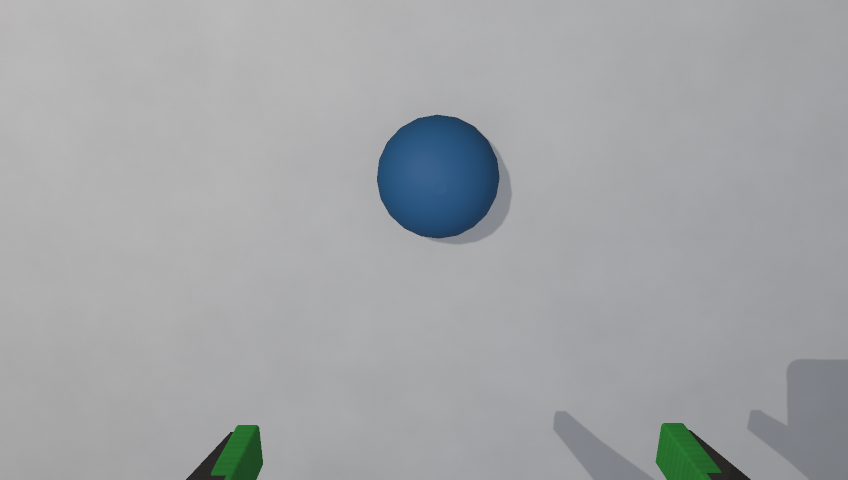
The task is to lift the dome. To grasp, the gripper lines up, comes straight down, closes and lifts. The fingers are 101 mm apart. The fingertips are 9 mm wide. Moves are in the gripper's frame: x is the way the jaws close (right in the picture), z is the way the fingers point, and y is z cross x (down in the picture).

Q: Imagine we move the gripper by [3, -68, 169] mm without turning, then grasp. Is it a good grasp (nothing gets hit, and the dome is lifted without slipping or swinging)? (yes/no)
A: no
